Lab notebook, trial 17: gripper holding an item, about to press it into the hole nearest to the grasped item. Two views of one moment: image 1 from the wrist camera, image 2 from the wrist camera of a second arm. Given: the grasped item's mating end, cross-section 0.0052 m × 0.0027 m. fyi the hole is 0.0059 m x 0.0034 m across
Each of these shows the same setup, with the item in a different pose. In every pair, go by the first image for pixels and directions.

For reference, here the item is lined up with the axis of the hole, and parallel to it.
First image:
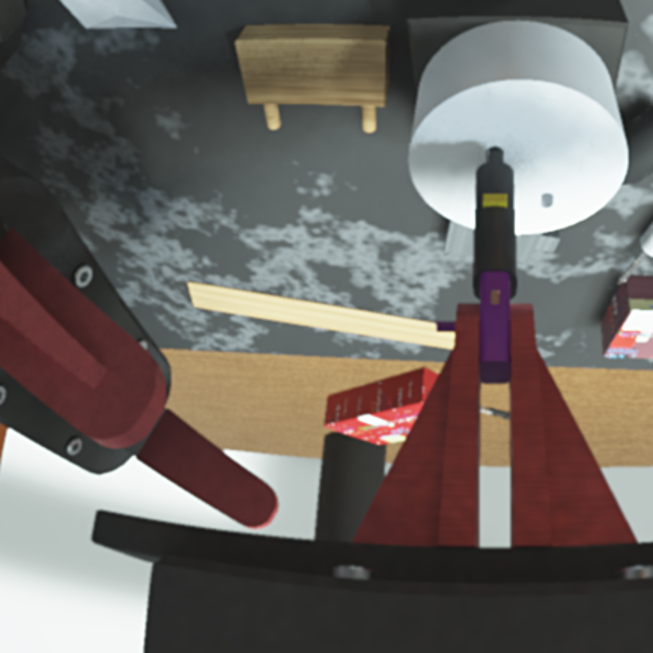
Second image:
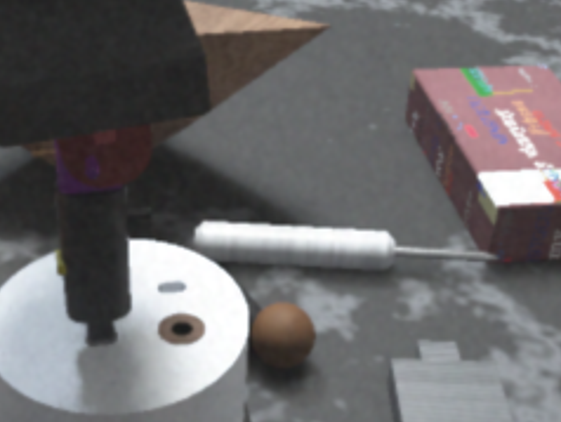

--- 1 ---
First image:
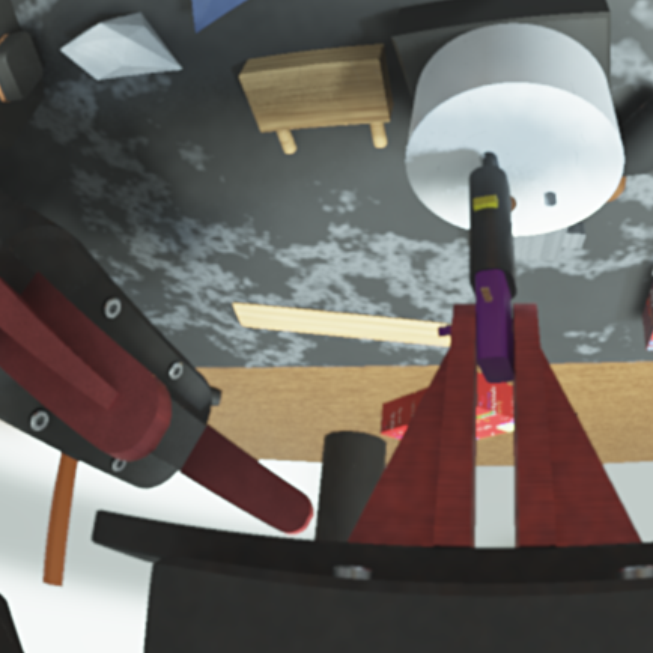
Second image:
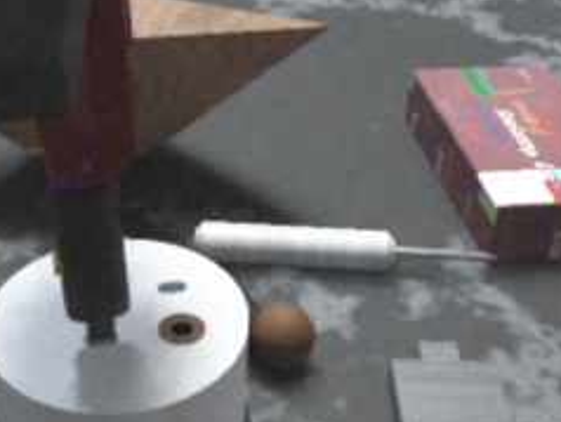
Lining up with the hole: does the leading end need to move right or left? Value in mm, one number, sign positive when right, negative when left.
0.0

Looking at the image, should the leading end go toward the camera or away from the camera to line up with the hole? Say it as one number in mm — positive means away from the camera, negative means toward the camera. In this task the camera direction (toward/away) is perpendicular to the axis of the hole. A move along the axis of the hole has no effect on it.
-0.2

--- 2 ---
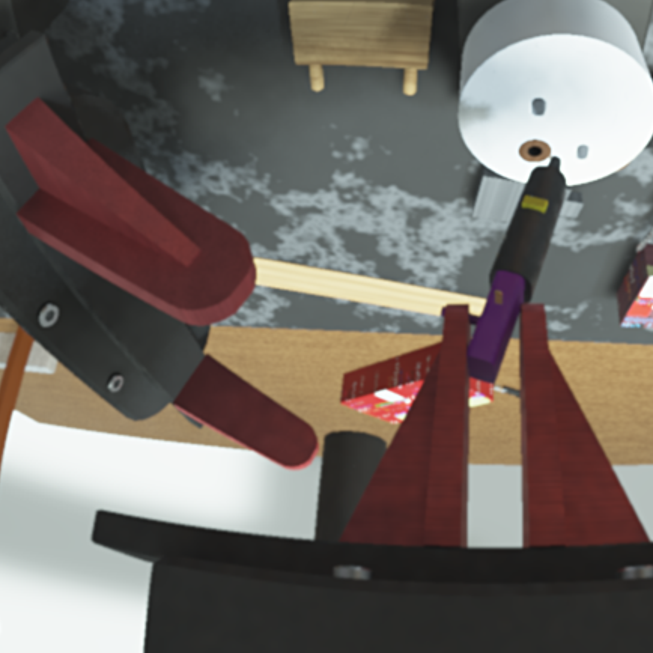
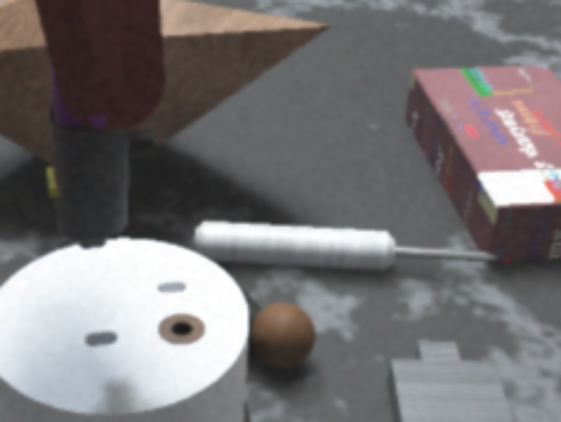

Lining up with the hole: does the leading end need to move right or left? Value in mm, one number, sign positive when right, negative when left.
-2.7

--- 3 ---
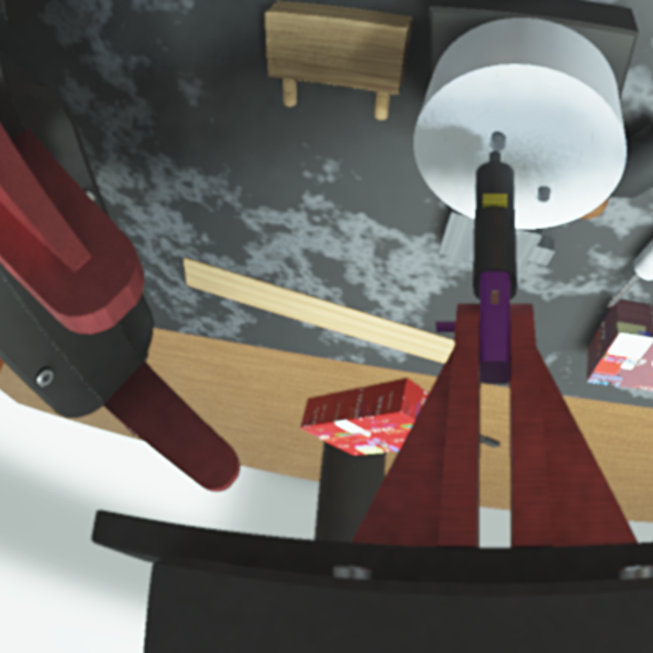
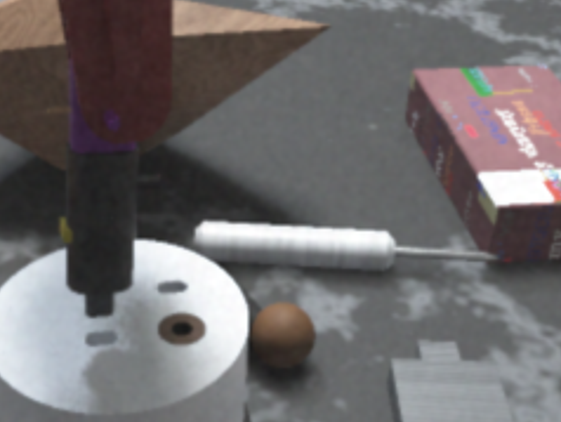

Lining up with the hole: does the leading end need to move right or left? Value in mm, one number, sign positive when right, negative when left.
0.0

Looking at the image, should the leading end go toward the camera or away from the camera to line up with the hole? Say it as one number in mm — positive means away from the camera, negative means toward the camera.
0.0

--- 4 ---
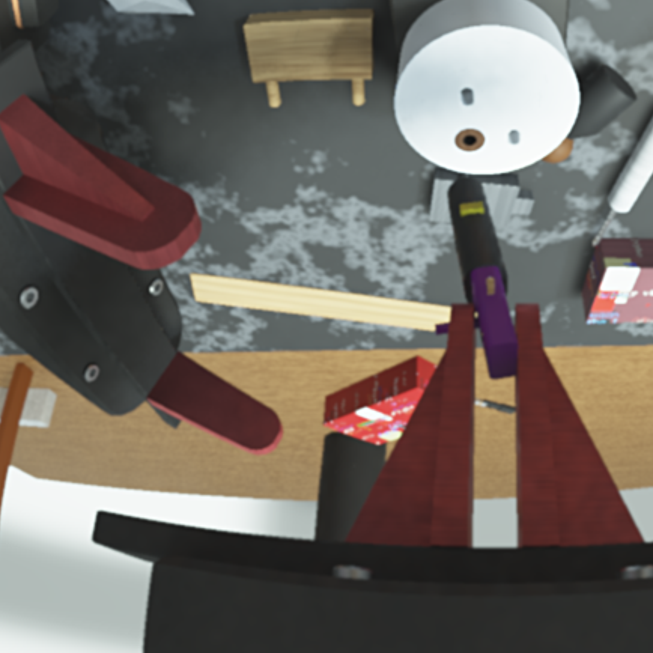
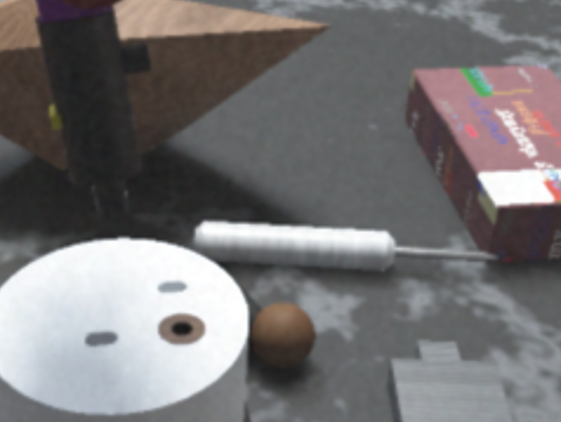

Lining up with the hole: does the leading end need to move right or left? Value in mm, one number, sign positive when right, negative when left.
2.0

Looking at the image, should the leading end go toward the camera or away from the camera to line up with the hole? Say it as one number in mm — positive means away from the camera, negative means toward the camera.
-3.3

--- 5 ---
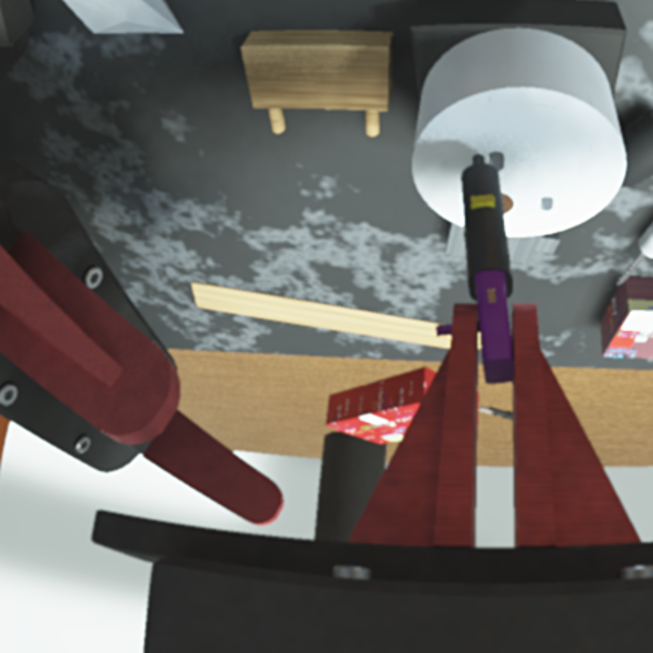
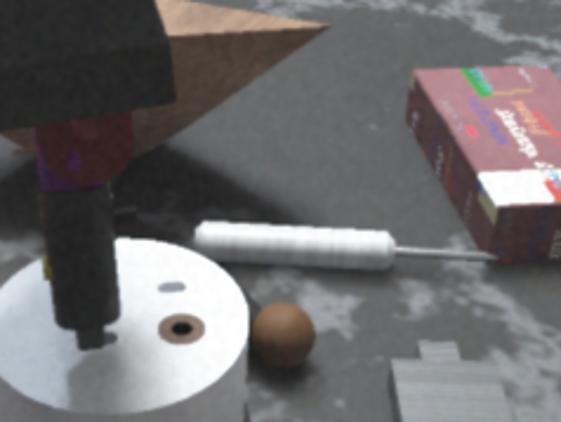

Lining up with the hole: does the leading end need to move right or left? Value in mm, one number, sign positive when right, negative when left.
3.9

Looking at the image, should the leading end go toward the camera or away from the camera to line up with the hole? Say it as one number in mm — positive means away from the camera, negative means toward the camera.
1.8
